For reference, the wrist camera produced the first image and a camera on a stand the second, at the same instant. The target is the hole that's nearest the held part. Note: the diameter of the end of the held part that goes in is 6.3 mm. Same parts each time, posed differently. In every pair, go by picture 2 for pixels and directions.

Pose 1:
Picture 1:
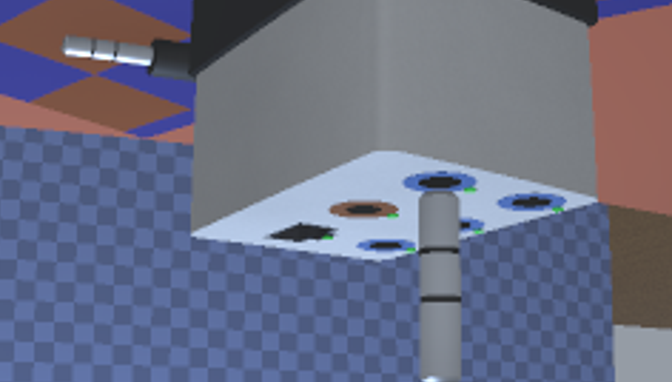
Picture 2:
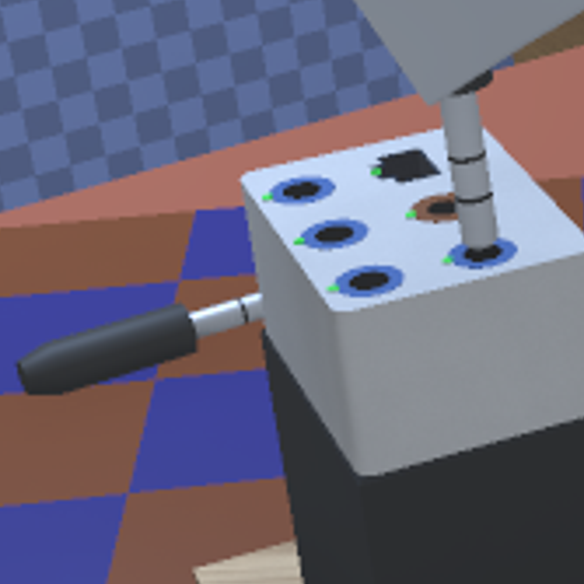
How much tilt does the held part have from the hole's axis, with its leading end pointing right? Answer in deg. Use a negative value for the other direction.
+1.9
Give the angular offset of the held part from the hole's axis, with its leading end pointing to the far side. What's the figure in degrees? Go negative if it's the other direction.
-1.8
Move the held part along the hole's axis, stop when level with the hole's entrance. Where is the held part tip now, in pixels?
(482, 252)

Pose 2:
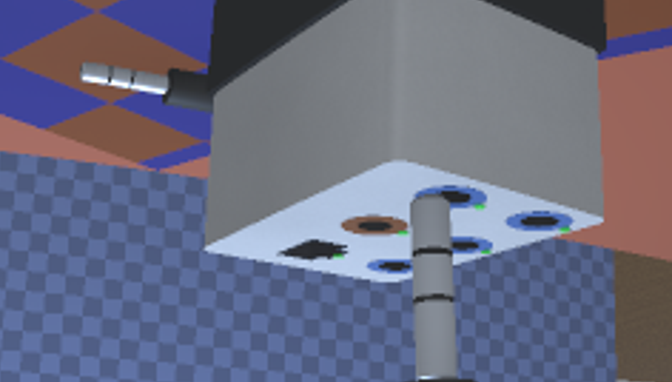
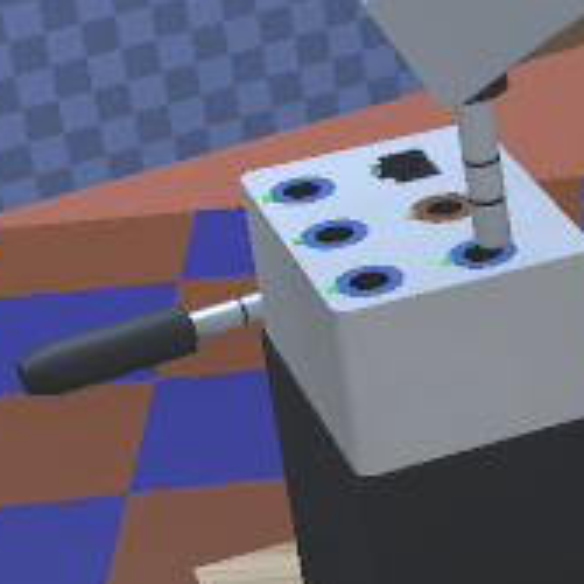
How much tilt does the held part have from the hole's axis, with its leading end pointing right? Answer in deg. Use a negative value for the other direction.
+1.4
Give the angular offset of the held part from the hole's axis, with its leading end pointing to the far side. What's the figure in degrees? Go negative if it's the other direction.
+2.2
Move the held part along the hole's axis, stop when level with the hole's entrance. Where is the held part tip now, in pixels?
(494, 244)

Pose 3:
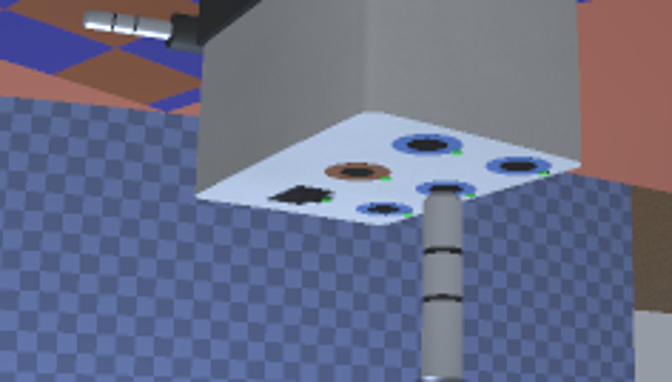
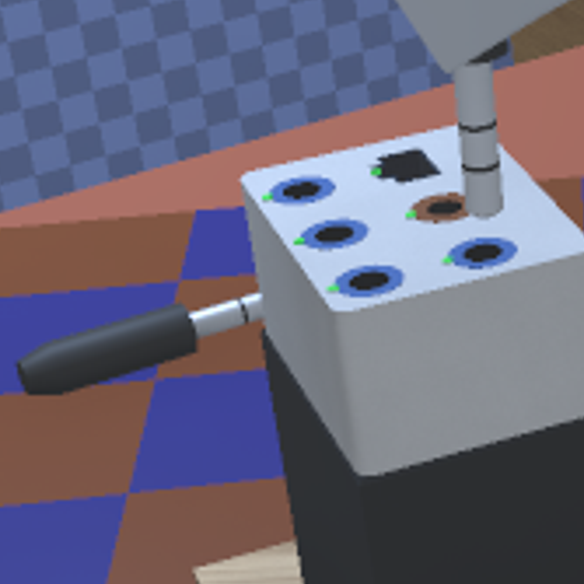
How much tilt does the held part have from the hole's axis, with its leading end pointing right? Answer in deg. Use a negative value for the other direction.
-1.7
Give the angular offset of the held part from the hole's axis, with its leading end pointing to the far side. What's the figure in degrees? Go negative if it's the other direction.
+1.1
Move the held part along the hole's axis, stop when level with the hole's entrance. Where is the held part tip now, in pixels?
(491, 262)
